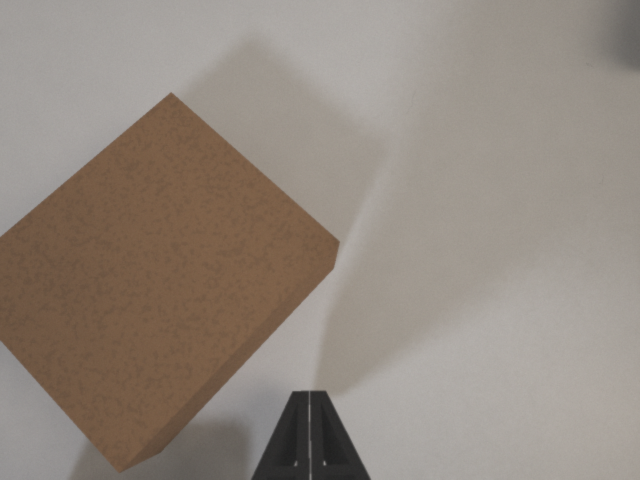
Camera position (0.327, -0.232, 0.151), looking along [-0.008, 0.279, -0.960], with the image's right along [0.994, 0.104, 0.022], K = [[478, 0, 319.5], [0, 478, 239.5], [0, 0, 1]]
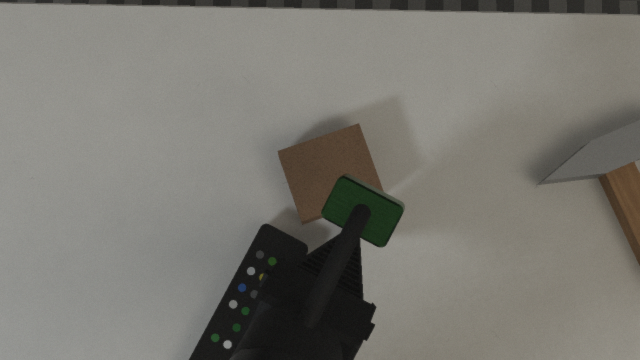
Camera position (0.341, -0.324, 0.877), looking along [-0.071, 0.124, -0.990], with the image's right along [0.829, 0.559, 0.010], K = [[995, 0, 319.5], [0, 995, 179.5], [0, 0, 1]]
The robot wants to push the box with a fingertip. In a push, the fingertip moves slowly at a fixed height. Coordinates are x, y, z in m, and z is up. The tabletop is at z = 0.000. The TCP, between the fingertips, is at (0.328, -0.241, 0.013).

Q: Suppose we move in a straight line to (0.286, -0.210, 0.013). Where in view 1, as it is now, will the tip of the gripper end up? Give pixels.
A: (177, 284)

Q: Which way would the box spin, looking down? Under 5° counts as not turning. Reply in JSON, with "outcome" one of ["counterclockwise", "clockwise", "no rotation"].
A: {"outcome": "no rotation"}
